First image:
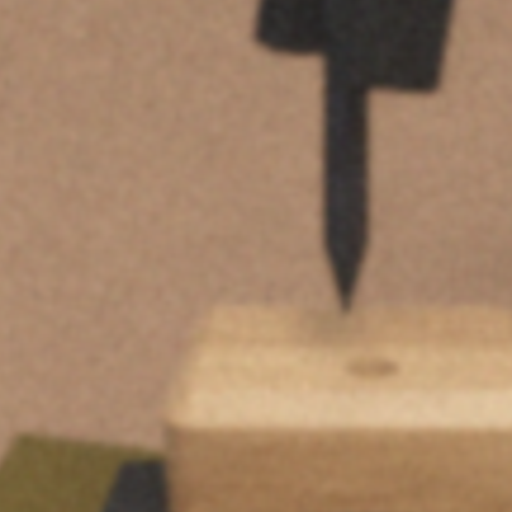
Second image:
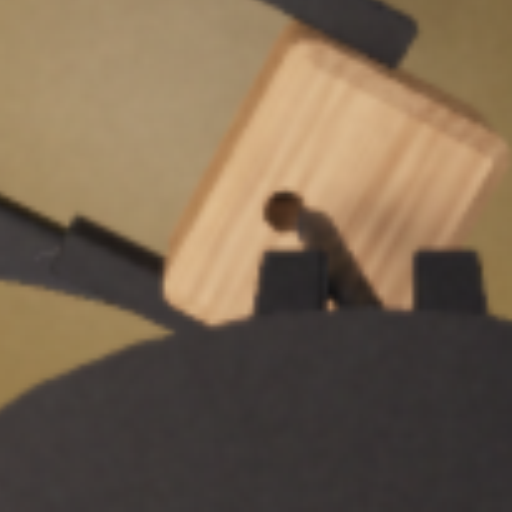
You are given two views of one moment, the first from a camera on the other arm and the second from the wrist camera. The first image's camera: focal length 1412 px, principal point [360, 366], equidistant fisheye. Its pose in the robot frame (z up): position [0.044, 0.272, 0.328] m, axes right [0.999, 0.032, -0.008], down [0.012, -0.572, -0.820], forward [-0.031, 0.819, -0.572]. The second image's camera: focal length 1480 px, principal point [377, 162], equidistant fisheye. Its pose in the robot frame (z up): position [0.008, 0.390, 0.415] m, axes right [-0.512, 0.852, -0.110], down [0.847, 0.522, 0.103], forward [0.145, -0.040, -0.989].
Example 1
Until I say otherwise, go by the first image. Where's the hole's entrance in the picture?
[371, 367]
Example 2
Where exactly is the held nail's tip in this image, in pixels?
[346, 312]
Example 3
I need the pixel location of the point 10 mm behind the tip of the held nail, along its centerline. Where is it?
[345, 203]
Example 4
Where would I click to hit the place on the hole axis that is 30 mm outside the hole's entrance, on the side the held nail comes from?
[372, 39]
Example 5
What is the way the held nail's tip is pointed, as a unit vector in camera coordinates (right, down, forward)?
[0.00, 0.98, 0.22]
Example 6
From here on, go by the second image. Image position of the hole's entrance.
[285, 211]
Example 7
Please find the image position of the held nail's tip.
[303, 209]
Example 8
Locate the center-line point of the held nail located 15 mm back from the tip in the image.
[330, 257]
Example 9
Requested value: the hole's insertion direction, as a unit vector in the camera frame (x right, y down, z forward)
[-0.10, -0.23, 0.97]
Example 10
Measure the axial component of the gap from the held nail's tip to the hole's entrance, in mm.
5
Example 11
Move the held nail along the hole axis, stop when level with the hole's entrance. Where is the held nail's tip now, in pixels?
[301, 197]
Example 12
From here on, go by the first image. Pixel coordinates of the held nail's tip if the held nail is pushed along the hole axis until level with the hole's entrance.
[346, 364]
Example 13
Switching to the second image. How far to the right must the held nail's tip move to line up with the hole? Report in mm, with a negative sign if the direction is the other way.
-2
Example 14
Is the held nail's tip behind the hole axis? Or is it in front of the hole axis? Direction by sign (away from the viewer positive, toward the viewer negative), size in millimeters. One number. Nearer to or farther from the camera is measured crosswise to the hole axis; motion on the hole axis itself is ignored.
-1
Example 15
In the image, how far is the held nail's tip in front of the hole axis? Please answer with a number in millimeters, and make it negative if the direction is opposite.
+1
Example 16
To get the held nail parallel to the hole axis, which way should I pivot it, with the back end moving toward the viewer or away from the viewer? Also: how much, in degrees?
5.0° toward
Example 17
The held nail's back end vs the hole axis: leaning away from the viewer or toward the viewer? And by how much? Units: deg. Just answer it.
5.0° away
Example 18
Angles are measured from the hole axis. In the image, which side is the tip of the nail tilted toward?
Left
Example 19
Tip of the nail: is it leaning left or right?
Left.
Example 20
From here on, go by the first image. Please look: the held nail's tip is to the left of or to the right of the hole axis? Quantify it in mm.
2 mm left
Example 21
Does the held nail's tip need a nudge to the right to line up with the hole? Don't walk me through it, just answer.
yes
